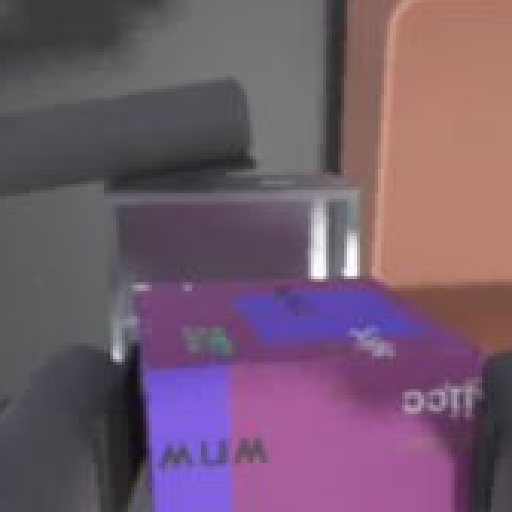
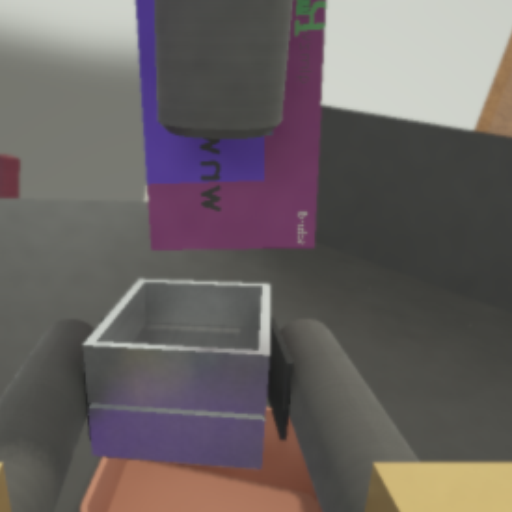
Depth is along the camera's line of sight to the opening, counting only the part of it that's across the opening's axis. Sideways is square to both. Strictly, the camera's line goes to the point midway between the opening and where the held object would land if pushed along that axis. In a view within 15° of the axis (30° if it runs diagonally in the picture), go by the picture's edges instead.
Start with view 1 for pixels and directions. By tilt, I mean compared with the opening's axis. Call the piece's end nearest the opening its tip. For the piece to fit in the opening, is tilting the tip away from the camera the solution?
No

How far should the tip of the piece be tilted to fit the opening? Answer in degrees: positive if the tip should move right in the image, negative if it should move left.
+3°

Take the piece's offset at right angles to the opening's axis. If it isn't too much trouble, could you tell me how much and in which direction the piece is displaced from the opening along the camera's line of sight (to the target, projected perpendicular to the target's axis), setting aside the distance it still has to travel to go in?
8.9 mm away from the camera
